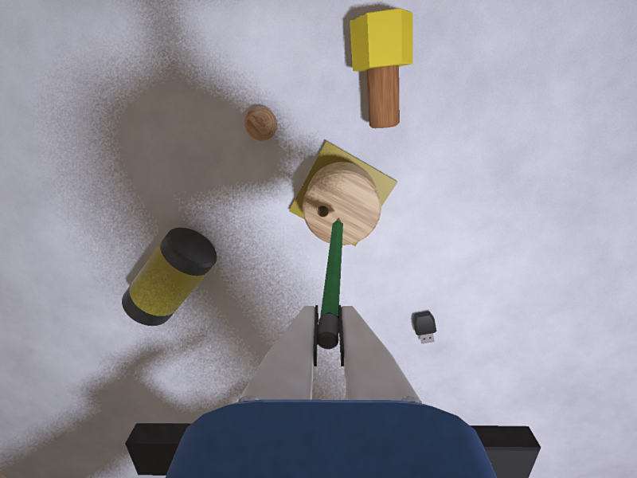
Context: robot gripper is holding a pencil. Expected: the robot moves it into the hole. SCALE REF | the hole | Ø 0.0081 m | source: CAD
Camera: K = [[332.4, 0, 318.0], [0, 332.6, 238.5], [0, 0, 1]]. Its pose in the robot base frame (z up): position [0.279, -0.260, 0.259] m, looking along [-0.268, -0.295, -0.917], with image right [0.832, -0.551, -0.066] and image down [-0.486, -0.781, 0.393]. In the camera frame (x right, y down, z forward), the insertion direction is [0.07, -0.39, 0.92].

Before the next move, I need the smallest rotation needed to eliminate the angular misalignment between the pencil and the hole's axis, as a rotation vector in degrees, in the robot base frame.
[0, 2, 0]
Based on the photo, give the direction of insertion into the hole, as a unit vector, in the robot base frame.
[0.00, 0.00, -1.00]
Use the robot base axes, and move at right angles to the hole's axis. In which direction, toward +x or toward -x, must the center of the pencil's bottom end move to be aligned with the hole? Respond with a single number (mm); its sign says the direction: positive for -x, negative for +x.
9
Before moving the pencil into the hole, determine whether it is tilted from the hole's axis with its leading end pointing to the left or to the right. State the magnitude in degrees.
1.1 deg right
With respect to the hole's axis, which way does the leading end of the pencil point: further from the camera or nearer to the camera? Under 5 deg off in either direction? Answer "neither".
neither
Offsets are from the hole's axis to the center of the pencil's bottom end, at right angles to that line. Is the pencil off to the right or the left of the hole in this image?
The right
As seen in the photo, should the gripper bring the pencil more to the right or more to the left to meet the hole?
It should bring it more to the left.
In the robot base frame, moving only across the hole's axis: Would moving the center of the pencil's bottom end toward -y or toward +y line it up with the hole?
+y
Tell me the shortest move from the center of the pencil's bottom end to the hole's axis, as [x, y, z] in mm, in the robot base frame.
[-8.7, 6.9, 0.0]
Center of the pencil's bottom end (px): (338, 218)
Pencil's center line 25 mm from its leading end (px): (337, 233)
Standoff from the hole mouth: 11 mm
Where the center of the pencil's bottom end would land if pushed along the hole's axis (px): (338, 213)
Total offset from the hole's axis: 11 mm
